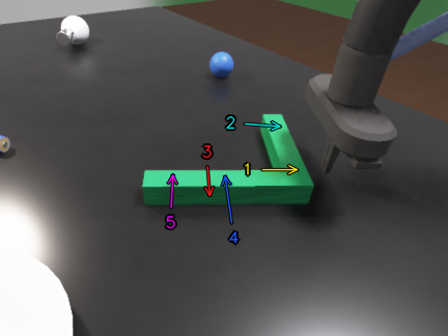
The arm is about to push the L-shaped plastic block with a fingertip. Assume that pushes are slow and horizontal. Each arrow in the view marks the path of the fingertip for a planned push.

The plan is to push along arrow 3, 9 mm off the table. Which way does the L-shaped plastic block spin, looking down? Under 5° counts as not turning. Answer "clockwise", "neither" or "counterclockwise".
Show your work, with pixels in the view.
The push goes from (207, 166) to (209, 195).
In the view, it goes mostly down.
The center of mass is at (251, 169).
The push's line passes left of the center of mass.
Pushing down, left of the center of mass, turns it counterclockwise.
Answer: counterclockwise
